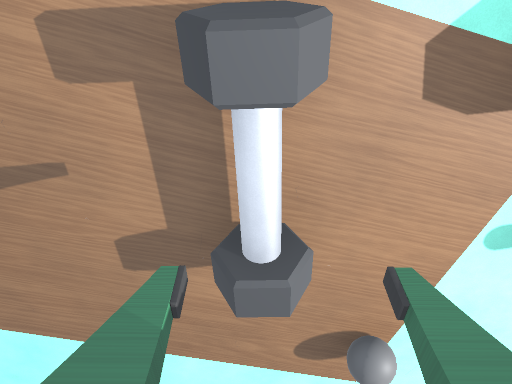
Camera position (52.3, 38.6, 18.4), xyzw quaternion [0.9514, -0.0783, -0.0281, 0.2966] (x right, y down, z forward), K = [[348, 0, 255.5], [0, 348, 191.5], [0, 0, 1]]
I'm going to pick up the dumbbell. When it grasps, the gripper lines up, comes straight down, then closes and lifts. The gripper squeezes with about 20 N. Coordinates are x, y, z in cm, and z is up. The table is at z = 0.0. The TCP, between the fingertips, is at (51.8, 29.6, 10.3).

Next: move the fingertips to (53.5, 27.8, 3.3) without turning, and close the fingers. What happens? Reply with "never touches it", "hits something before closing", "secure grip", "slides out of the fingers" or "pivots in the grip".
hits something before closing

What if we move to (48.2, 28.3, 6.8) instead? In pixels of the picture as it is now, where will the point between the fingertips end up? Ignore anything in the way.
(205, 243)

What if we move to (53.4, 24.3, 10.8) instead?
(342, 366)
